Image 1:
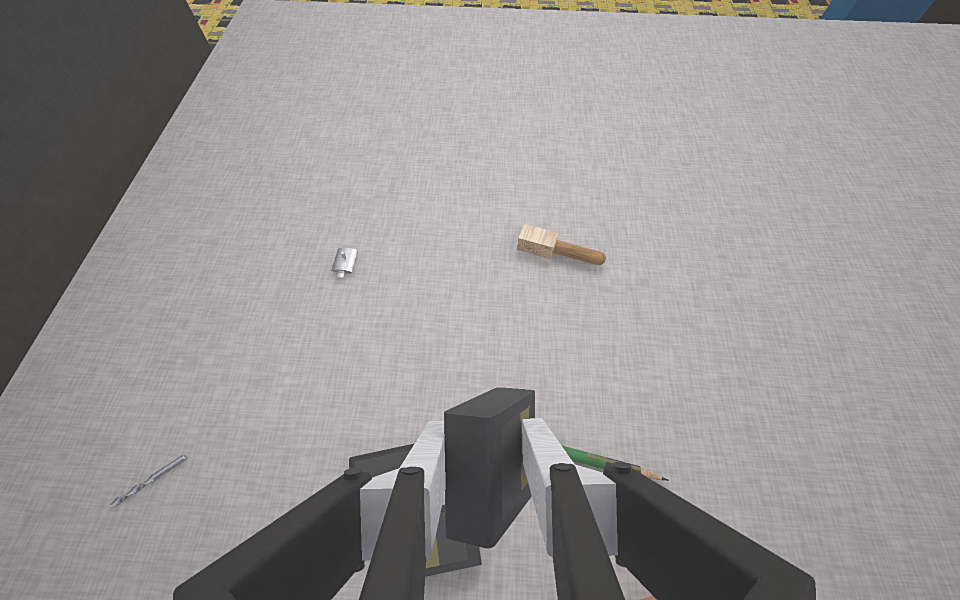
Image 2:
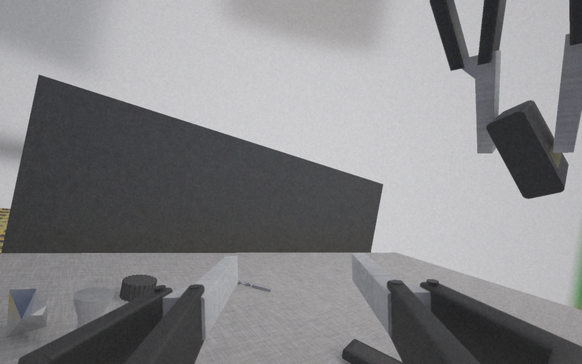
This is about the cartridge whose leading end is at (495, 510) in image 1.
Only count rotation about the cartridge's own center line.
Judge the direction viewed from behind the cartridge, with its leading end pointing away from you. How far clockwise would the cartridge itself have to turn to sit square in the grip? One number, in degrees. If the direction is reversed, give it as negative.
-24
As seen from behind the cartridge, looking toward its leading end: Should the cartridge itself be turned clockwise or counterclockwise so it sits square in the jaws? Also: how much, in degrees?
24 degrees counterclockwise
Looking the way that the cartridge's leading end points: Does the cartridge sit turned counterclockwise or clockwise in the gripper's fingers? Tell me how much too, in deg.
24 degrees clockwise
